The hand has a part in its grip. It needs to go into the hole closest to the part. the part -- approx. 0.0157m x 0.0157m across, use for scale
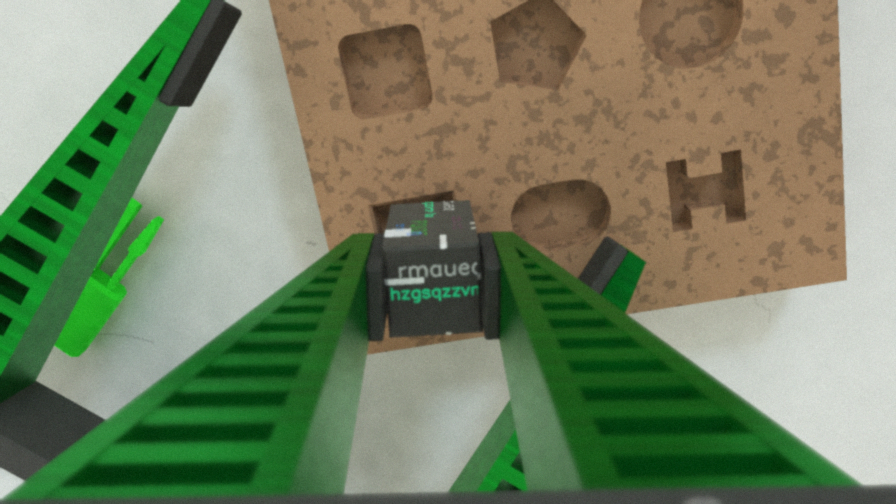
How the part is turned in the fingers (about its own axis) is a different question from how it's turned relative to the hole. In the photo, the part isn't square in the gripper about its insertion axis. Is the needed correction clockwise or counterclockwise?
Clockwise

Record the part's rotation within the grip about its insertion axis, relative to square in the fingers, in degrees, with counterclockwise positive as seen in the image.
+3°

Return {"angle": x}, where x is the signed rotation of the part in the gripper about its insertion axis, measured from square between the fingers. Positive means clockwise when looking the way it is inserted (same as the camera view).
{"angle": -3}

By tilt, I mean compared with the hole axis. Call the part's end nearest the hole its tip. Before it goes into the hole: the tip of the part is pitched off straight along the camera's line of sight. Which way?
Away from the lens

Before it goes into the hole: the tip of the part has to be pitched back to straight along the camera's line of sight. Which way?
Toward the lens

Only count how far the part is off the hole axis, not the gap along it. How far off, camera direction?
1 mm too close to the camera.

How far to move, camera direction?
1 mm away from the camera.

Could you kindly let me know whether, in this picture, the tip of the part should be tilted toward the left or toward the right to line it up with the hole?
The tip should be tilted toward the right.

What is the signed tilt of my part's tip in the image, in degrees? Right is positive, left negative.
-3°

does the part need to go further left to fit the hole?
yes

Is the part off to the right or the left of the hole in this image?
The right

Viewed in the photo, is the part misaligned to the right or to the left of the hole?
Right

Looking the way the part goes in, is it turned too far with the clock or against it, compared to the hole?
With it

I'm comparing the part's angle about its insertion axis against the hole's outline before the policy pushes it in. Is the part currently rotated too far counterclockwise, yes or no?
No.
